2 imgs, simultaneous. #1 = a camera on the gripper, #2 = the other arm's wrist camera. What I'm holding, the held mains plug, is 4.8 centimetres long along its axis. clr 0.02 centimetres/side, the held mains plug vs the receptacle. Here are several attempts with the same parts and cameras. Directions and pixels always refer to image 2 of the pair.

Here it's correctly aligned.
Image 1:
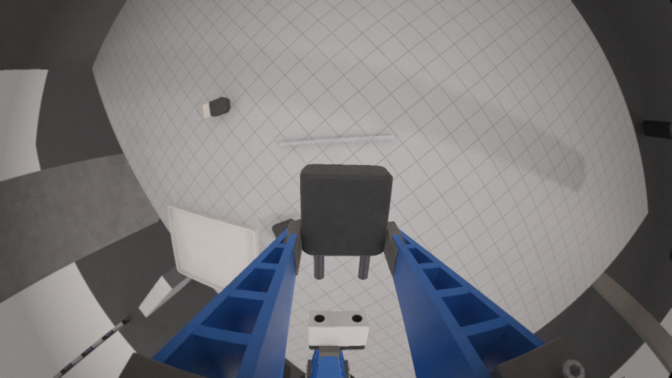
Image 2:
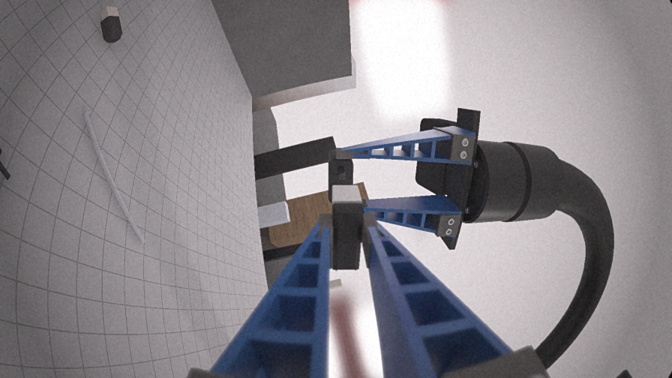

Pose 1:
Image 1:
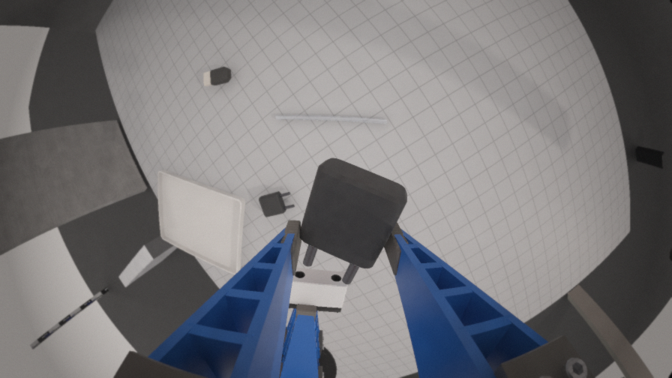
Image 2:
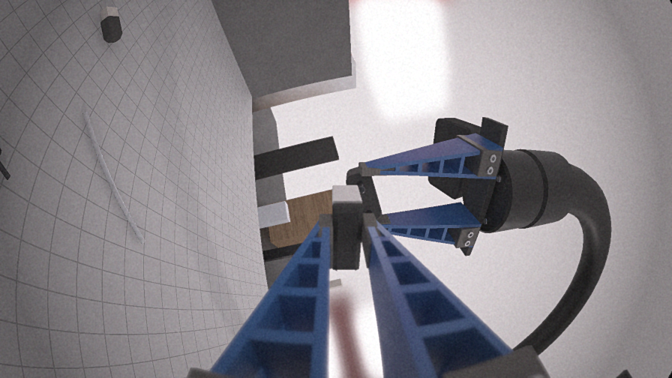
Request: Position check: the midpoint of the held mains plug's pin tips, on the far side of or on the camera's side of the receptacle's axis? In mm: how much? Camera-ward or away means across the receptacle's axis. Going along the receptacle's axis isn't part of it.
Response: 5.4 mm to the far side
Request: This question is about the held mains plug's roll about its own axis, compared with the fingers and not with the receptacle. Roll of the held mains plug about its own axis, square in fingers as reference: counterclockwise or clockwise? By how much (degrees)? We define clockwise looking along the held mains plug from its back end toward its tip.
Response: 18.5° clockwise
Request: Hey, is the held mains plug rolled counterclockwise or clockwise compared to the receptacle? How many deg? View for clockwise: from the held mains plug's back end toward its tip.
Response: 18.4° clockwise
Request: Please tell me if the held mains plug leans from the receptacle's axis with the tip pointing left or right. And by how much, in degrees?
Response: 2.3° left

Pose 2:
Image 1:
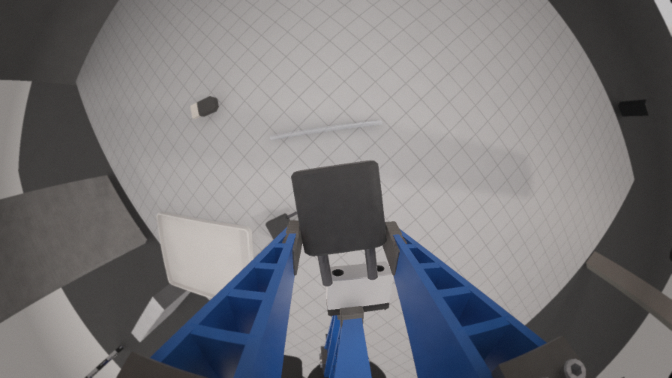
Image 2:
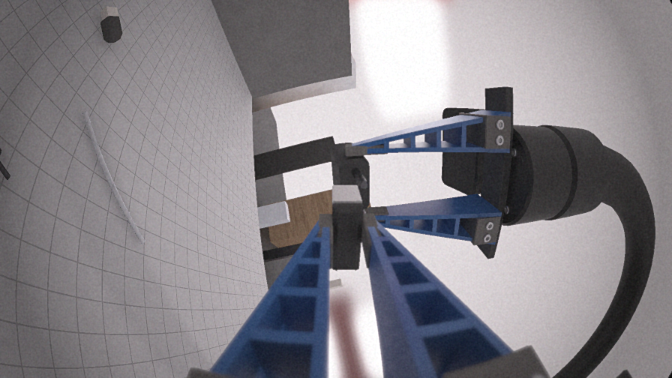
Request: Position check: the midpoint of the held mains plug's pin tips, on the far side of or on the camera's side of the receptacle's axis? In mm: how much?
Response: 3.2 mm to the camera's side
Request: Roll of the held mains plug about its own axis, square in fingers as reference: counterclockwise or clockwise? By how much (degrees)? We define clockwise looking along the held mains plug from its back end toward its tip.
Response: 1.0° clockwise
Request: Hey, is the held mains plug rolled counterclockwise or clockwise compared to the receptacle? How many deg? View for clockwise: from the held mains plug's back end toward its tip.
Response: 5.0° clockwise
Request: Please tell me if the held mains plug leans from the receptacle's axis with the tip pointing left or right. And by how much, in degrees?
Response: 7.3° right
